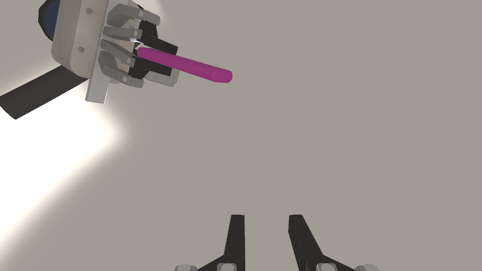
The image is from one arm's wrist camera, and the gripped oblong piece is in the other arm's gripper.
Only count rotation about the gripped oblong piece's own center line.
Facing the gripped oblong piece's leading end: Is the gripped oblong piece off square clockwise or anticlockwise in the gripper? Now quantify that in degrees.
9 deg anticlockwise

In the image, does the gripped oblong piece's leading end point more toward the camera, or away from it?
toward

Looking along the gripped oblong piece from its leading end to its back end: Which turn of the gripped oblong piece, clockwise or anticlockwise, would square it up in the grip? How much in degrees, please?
9 deg clockwise

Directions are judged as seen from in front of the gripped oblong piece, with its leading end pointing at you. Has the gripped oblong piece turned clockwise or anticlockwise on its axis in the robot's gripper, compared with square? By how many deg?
9 deg anticlockwise
